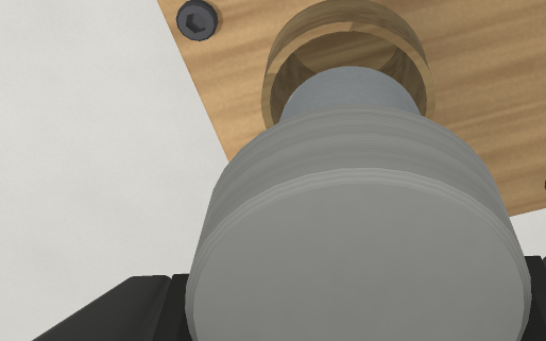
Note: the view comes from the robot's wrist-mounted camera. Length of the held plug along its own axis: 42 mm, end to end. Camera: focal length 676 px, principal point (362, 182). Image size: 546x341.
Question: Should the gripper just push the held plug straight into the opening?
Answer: Yes. It's lined up and straight, so push it straight in.
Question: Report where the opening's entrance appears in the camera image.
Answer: (348, 106)
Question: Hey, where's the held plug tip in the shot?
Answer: (350, 132)
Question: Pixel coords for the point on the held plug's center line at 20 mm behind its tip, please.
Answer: (354, 204)
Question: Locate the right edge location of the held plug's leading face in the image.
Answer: (421, 129)
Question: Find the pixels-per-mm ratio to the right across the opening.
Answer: 6.0
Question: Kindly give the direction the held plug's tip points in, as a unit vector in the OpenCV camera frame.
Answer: [-0.04, -0.53, 0.85]
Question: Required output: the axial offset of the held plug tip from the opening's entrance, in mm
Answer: 9
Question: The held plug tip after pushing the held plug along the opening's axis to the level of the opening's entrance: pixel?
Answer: (349, 105)
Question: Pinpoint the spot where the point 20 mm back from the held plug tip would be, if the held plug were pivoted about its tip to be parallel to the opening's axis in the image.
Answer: (354, 205)
